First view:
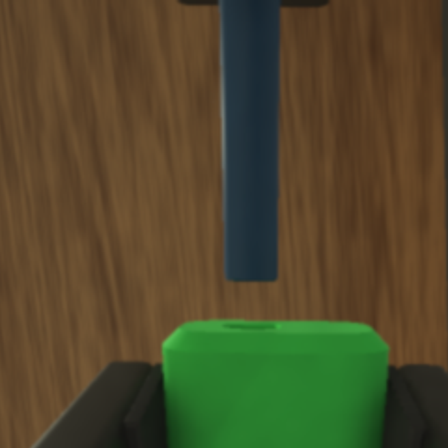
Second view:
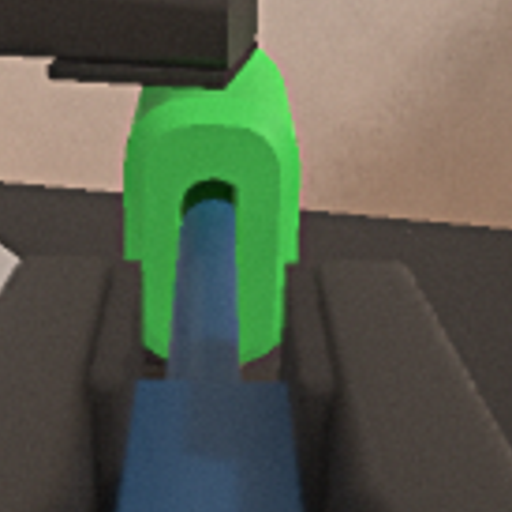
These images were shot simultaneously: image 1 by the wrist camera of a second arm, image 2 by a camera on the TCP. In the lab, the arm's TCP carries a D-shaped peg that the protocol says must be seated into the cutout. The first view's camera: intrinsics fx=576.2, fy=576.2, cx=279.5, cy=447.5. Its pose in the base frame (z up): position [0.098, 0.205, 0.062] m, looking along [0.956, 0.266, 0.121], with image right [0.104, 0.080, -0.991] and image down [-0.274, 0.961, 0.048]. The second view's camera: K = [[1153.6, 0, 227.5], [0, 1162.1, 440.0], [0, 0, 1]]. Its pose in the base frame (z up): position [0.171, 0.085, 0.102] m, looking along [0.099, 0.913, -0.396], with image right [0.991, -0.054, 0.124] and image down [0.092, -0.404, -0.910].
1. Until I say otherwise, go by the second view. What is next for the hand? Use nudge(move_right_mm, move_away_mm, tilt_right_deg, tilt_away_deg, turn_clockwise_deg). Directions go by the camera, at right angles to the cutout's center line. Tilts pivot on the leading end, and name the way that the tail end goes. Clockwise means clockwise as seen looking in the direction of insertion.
nudge(0.0, 0.0, 0, 0, 0)
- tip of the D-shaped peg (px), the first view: (251,280)
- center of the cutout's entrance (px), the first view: (251,325)
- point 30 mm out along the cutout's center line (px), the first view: (250,78)
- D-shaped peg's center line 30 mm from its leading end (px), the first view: (250,20)
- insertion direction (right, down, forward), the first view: [-0.01, 0.95, 0.31]
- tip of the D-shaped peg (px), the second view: (213,233)
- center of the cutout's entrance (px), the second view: (214,215)
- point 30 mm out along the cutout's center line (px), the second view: (212,326)
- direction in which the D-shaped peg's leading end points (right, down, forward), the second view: [-0.01, -0.49, 0.87]
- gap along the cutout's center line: 6.0 mm
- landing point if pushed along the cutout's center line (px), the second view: (214,215)
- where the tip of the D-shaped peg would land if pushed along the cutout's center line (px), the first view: (251,325)
